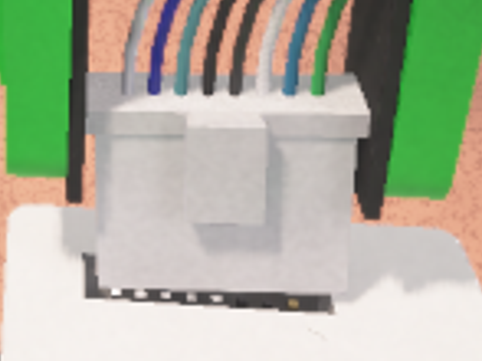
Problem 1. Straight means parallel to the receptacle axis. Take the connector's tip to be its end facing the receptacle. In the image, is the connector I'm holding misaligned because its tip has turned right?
Yes
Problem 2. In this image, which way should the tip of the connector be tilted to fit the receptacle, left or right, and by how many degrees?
Left, 3 degrees
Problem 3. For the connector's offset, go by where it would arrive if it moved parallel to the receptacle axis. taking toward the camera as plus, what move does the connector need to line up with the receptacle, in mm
+0.7 mm
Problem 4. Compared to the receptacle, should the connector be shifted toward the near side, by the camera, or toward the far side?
Toward the near side, 0.7 mm.
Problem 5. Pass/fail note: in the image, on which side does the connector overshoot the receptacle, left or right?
Right
